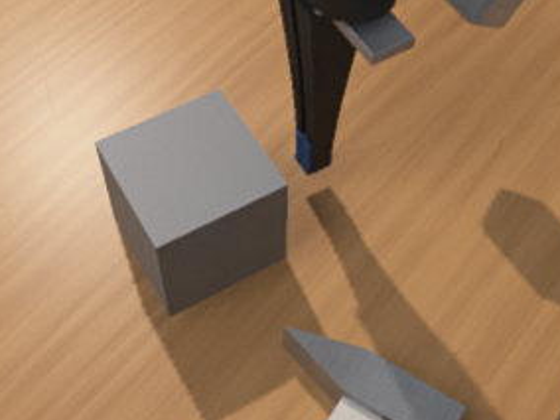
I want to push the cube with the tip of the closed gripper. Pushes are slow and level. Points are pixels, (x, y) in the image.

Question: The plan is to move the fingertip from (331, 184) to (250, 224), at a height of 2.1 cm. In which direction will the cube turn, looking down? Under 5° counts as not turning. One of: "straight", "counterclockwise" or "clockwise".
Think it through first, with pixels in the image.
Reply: In the image, it goes mostly left.
The center of mass is at (194, 202). Projected to the push's height, it's at (196, 212).
The push's line passes below the center of mass.
Pushing left, below the center of mass, turns it clockwise.
Answer: clockwise
